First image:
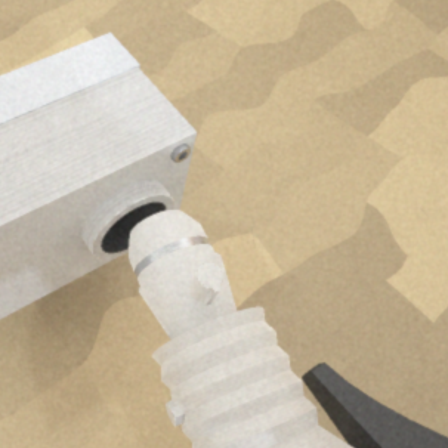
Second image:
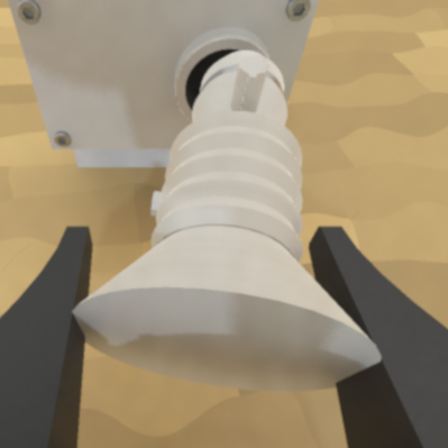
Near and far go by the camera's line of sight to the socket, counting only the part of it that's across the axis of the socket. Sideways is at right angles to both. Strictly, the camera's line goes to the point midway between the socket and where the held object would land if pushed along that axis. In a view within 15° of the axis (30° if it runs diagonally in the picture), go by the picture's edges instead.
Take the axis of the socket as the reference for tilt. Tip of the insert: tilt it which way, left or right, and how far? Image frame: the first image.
11° to the left
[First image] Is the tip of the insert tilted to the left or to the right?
The tip is tilted to the right.
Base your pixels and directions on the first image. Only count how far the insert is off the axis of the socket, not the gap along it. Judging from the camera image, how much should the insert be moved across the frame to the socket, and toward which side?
6.2 mm toward the left
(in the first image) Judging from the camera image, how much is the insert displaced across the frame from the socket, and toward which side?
6.2 mm toward the right
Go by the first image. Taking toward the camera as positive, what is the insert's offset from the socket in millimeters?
4.2 mm
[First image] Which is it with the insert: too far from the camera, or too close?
Too close to the camera, 4.2 mm.
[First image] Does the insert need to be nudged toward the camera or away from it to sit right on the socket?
Away from it
